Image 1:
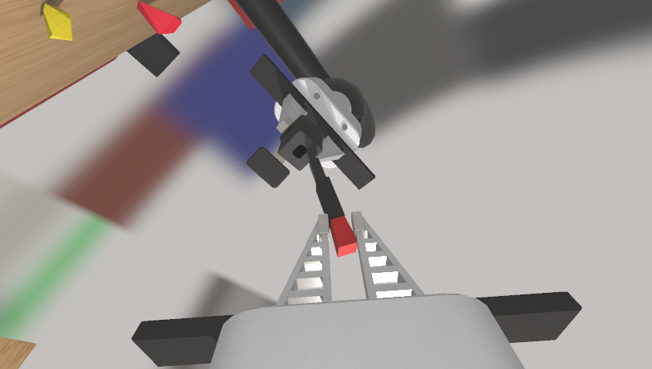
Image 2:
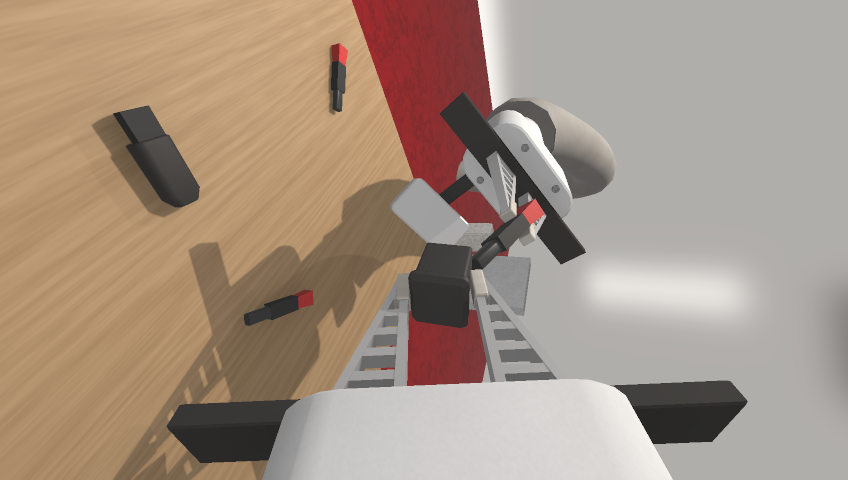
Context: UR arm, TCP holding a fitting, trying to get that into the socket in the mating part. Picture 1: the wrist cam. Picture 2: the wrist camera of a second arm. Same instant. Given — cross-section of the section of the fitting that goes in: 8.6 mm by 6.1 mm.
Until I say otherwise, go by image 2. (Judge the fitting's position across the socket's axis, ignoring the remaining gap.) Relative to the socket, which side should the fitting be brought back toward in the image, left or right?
Left
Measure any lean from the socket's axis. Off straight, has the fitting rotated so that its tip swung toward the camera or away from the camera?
Away from the camera
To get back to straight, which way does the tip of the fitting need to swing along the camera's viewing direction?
Toward the camera
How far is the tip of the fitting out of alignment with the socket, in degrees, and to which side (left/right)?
25 degrees, left
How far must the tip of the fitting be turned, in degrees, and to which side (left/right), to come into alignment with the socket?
25 degrees, right
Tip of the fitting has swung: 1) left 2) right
1
